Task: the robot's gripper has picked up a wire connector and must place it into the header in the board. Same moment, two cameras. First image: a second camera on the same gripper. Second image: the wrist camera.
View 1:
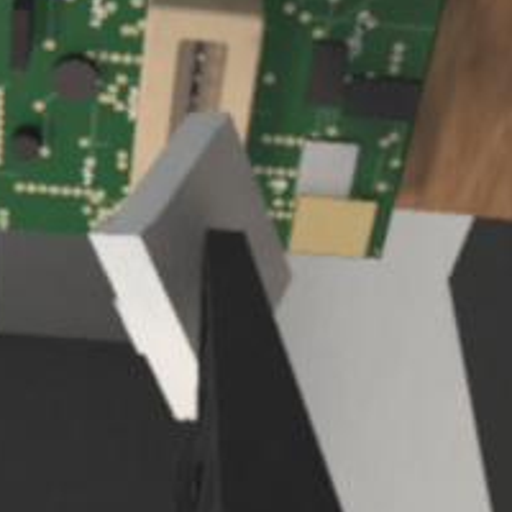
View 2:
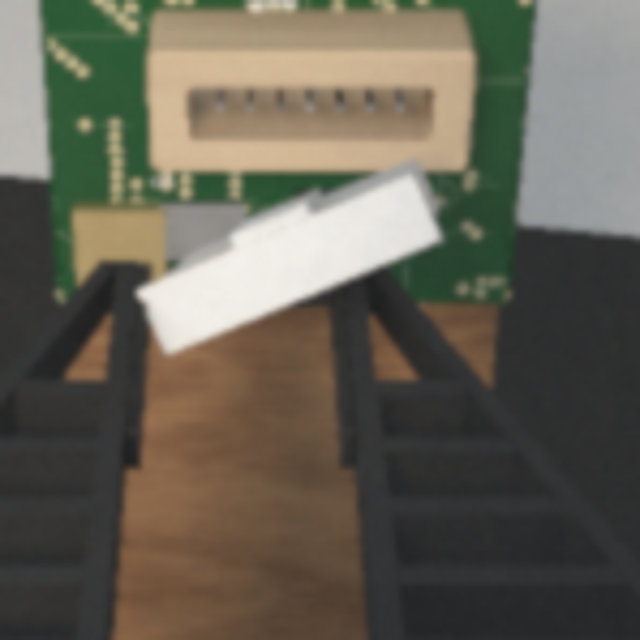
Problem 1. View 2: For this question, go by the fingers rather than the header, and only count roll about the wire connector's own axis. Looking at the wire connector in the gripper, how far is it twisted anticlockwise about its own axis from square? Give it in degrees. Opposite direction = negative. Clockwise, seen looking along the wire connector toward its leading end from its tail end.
24
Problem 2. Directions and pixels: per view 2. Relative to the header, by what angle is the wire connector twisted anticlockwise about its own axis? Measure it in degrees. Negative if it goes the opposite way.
26
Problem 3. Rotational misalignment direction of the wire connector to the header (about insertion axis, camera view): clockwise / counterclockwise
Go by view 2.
counterclockwise
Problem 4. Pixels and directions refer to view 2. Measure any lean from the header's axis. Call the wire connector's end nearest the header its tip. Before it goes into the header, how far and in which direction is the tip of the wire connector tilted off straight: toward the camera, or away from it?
25° away from the camera
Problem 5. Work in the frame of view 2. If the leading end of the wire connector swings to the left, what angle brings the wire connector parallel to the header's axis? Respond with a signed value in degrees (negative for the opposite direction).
6
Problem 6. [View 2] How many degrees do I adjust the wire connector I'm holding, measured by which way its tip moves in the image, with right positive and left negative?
-6°
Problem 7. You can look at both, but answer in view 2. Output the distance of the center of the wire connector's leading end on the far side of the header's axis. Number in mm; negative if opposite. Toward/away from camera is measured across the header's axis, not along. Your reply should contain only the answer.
5.7
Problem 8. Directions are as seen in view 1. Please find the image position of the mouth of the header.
(193,126)
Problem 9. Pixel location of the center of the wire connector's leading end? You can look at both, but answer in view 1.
(243,196)
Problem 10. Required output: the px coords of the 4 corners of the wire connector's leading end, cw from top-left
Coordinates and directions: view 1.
(188,111), (231,109), (295,277), (254,274)
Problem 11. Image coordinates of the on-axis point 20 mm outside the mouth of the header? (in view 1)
(193,232)
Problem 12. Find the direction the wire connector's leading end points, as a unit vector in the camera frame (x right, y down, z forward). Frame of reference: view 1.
[0.43, -0.54, 0.72]
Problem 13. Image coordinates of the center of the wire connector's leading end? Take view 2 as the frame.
(312,231)
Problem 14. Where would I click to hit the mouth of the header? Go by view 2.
(310,114)
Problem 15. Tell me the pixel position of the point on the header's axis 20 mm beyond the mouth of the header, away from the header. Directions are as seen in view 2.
(317,220)
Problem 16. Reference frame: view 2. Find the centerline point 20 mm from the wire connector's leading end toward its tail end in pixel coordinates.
(288,263)
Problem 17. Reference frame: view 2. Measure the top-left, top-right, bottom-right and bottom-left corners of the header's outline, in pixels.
(187,87), (435,87), (432,140), (188,140)
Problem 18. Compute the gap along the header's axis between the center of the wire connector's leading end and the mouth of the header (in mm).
13.0 mm
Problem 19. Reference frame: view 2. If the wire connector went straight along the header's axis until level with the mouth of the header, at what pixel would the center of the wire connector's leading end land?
(308,163)
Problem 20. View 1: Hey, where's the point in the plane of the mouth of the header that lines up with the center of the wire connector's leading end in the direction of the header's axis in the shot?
(238,130)
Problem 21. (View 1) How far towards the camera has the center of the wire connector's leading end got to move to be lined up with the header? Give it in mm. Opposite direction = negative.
1.0
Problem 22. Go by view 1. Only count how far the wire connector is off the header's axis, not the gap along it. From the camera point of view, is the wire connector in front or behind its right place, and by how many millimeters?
Behind, 1.0 mm
